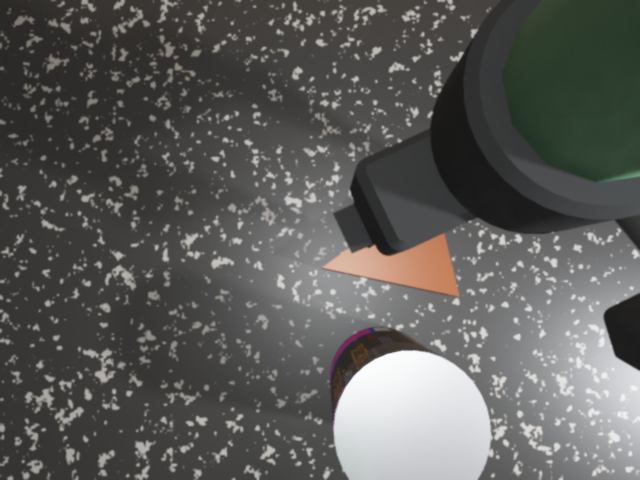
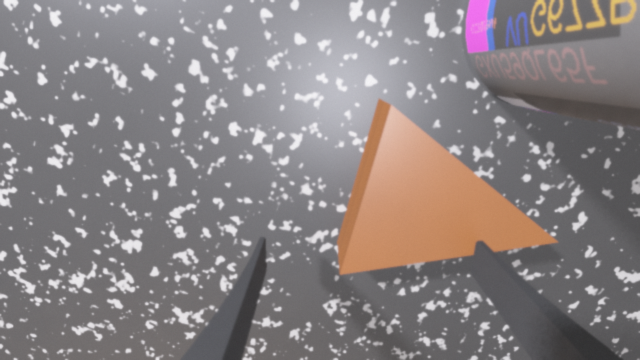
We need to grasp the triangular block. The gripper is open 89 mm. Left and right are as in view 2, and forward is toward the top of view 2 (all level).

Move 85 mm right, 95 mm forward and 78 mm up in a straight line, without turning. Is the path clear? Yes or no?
No
